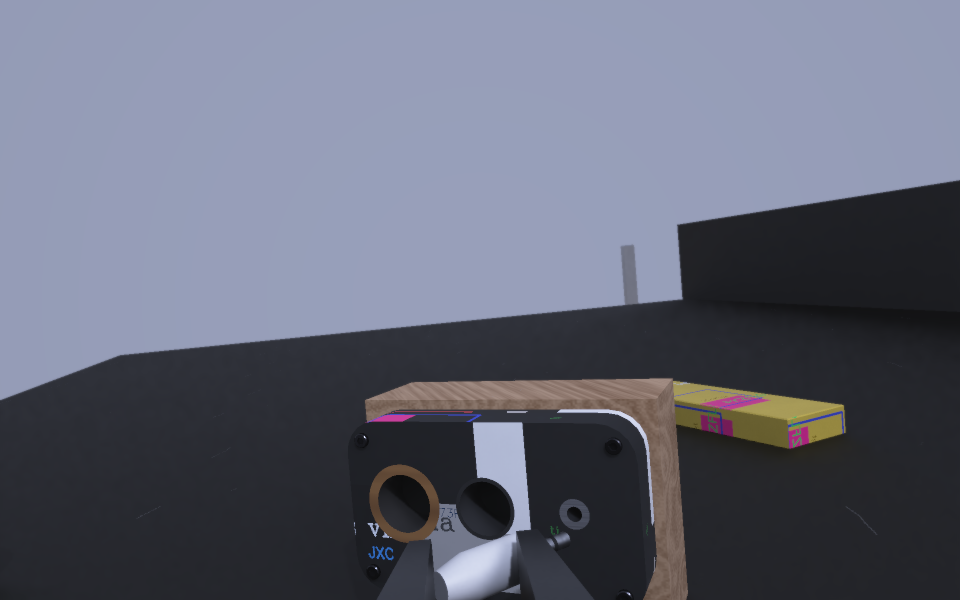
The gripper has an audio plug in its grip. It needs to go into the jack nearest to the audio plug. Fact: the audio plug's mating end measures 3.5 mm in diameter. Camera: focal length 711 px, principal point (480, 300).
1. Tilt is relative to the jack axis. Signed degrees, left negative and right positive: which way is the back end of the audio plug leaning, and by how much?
-32°
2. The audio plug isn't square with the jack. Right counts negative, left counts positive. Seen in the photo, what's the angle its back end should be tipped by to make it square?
-32°
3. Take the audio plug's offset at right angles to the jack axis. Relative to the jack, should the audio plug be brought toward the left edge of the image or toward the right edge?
It should be brought toward the left edge.
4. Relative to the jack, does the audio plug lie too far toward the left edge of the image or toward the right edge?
It lies too far toward the right edge.
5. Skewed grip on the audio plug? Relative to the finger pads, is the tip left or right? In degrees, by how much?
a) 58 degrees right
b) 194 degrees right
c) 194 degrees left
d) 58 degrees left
a
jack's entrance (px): (574, 514)
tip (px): (567, 538)
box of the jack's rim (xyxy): [566, 506, 582, 521]
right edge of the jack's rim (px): (582, 515)
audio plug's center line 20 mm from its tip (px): (497, 565)
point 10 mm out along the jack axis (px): (563, 528)
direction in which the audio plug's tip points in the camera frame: [0.82, -0.10, 0.57]
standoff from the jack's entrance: 16.3 mm
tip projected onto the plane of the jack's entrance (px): (584, 513)
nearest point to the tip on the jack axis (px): (555, 538)
